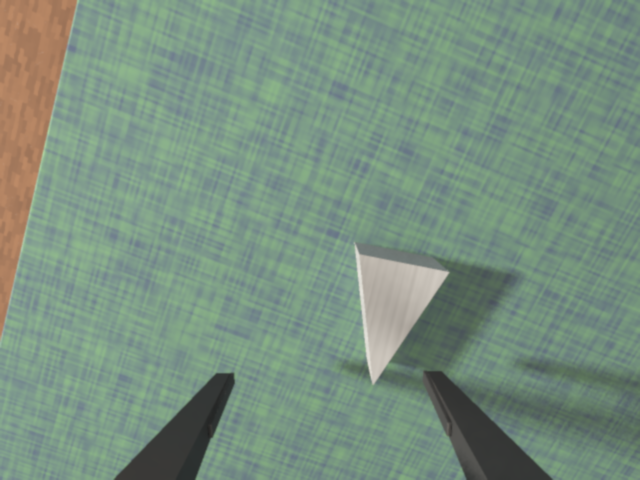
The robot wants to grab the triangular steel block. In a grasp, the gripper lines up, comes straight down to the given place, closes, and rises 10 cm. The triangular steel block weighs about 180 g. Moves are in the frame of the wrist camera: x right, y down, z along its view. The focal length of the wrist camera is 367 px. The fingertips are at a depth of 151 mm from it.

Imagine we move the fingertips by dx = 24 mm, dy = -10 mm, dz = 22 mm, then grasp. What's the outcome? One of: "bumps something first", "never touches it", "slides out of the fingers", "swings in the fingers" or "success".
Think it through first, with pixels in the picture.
Open fingertips: [295, 338] and [460, 337]
Their height above the table: 5 mm
Way in: clear.
The fingers overlap it by 18 mm from their tips.
Width at the pads: 10 mm
Once gripped, the pads press on it about 20° from head-on.
Weight: about 180 g
Center of mass: [388, 296], 23 mm horizontally from the middle of where it's gripped
The pads can hold that.
Answer: success

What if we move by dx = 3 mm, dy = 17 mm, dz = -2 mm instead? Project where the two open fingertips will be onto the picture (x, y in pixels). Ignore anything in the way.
[241, 420] and [430, 419]
